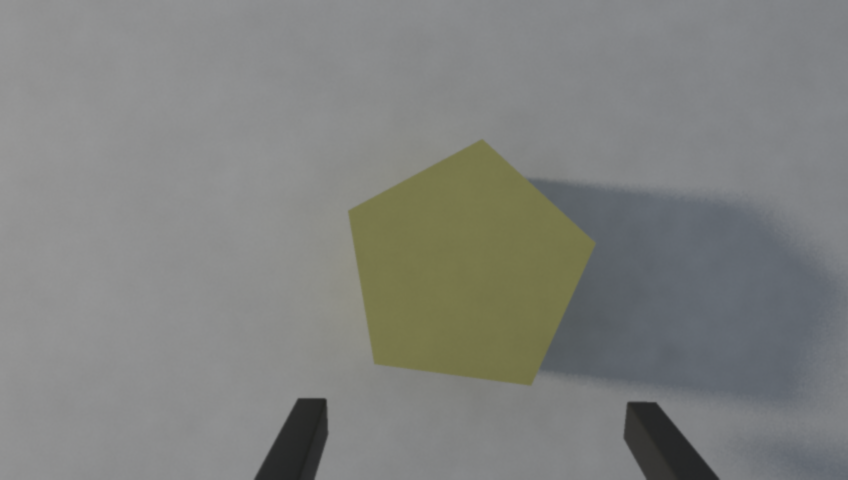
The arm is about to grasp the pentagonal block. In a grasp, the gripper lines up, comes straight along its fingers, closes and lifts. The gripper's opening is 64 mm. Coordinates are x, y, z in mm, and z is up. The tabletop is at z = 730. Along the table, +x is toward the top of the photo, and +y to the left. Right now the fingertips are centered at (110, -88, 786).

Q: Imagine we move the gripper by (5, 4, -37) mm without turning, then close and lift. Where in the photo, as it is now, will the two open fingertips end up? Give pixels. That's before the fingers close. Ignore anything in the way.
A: (338, 372) and (566, 375)

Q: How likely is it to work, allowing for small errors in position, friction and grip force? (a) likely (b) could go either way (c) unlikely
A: c

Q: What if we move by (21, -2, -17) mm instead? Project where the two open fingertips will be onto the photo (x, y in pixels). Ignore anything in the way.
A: (350, 315) and (608, 317)

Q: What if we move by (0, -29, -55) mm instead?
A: (451, 379) and (658, 381)

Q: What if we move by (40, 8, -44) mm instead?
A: (329, 250) and (543, 252)

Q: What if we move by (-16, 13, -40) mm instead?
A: (305, 445) and (532, 448)

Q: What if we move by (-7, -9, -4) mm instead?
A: (369, 446) and (659, 450)

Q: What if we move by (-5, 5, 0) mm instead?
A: (304, 439) and (602, 442)
